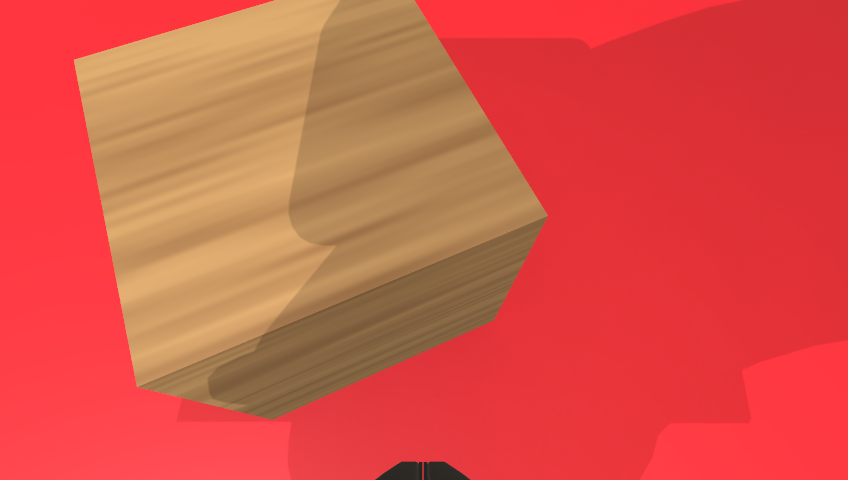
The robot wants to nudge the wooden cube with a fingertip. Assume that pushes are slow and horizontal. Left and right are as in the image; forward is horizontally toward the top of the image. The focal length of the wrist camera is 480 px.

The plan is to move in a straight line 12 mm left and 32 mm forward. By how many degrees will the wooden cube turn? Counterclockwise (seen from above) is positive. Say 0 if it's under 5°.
0
